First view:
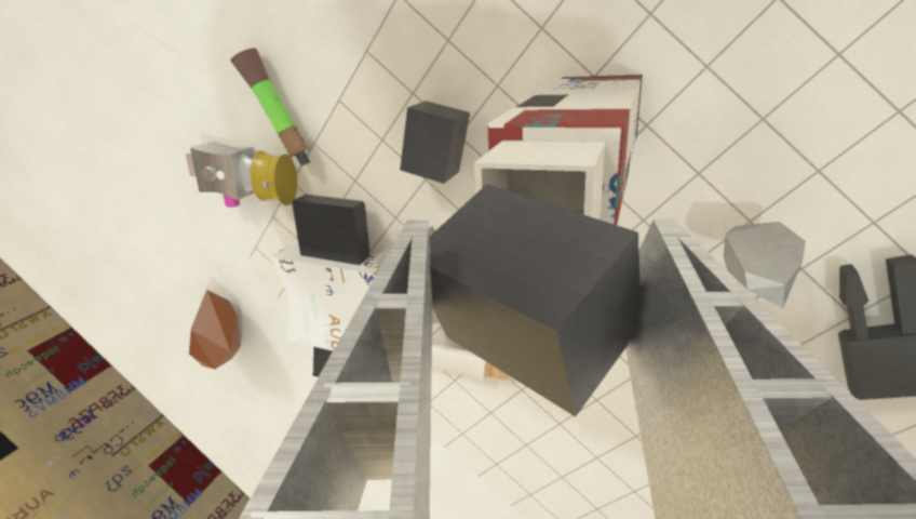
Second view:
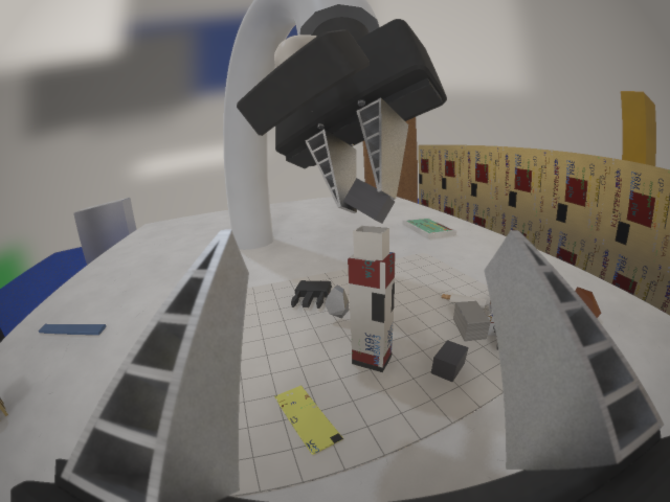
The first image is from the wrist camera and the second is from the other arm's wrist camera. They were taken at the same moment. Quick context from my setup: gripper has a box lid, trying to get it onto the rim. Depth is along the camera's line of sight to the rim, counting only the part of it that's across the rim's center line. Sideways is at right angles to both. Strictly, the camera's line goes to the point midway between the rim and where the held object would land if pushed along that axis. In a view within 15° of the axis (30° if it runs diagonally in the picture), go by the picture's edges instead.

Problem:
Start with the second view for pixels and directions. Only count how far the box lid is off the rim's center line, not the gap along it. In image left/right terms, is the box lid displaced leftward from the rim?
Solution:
Yes
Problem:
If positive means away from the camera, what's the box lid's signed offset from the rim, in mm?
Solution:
+5.9 mm
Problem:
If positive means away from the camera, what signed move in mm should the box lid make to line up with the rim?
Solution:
-5.9 mm
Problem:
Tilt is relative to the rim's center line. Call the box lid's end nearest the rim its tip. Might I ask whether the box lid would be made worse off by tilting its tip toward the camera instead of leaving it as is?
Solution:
Yes
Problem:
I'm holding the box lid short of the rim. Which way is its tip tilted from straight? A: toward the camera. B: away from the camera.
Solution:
A
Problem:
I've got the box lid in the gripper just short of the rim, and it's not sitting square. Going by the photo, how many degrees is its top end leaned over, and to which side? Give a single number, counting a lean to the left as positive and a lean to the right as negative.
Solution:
-32.0°
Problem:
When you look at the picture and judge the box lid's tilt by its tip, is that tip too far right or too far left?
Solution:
The tip is too far left.
